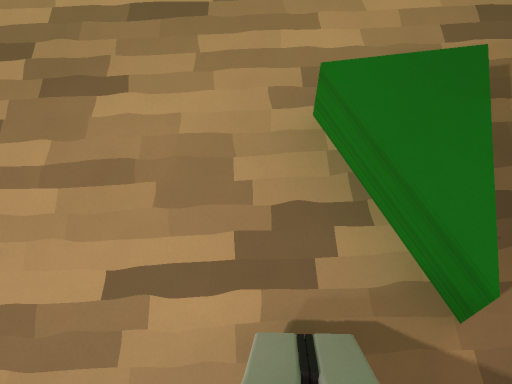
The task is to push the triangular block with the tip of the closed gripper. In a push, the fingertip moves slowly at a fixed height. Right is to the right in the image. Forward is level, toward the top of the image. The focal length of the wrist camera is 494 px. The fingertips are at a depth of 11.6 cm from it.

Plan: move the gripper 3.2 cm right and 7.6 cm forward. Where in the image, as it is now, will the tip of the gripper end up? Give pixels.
(394, 104)

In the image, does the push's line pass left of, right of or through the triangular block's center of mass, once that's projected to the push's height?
Left of it

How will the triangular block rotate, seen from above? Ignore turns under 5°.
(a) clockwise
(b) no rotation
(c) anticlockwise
a

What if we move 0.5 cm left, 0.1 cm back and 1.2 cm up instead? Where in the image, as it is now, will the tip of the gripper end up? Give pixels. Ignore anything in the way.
(283, 358)

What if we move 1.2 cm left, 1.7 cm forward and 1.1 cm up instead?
(253, 276)

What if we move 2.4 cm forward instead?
(298, 265)

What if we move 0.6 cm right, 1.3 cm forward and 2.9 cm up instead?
(343, 267)
